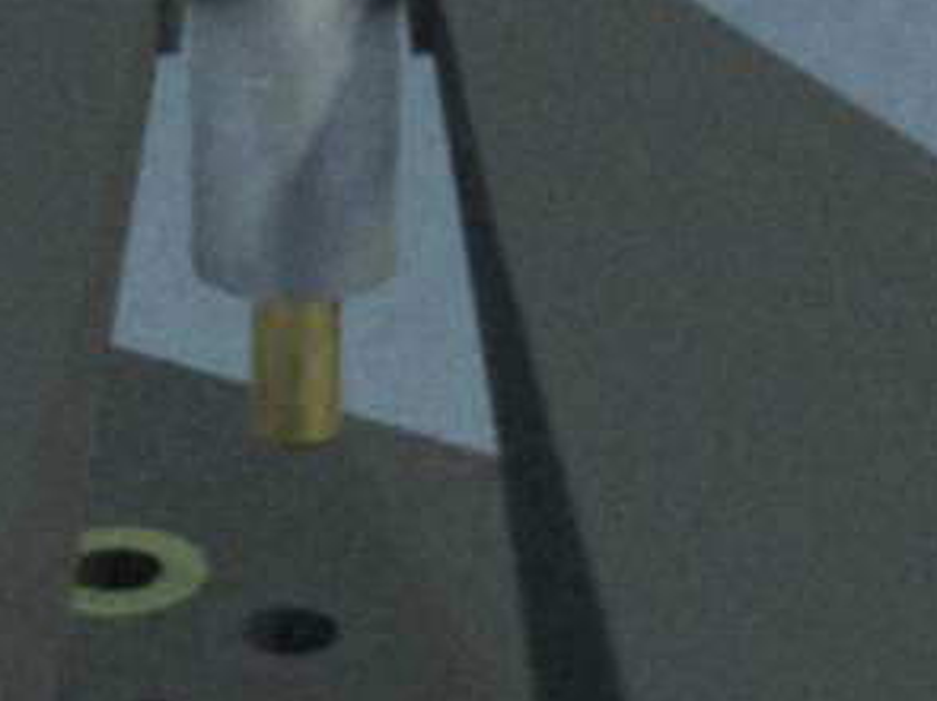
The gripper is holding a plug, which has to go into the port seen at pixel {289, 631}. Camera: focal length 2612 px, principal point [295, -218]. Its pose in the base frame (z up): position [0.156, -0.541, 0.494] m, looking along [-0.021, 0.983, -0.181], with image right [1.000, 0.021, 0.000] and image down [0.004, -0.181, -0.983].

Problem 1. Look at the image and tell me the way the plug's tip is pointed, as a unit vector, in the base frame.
[0.00, 0.00, -1.00]

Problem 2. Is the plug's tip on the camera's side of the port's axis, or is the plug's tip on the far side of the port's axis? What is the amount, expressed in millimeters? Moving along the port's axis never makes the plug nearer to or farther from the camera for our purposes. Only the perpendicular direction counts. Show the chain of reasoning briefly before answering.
Tip at [295, 437], port at [289, 631]
Gap along the axis ≈ 9.1 mm
Pushed straight in, it lands at [295, 578]
Its miss has a component of 53.6 px away from the camera
Scale that way ≈ 8.24 px/mm
Offset = 53.6 / 8.24 = 6.5 mm
Answer: Far side, 6.5 mm

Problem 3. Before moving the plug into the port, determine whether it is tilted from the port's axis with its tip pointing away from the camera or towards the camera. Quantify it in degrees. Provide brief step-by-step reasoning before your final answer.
Tip at [295, 437]
20 mm back along its center line: [295, 118]
If it were straight, that would be at [295, 118]
The difference has a component of 0.0 px towards the camera
At about 5.24 px/mm, that's 0.0 / 5.24 = 0.0 mm
Its top leans asin(0.0 / 20) = 0° that way
Answer: 0 degrees

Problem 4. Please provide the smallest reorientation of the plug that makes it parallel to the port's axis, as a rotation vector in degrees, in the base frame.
[0, 0, 0]

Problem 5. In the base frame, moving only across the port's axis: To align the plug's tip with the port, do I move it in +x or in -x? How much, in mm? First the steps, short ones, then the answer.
Move right ≈ -0.4 mm, along [1.00, 0.02, 0.00]
Move away from the camera ≈ -6.5 mm, along [-0.02, 1.00, 0.00]
x: -0.4 × 1.0 + -6.5 × -0.02 = -0.3 mm
Answer: -x, 0.3 mm
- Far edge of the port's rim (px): [289, 607]
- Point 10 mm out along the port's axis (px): [289, 471]
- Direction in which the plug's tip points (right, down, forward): [0.00, 0.98, 0.18]
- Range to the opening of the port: 16.0 cm
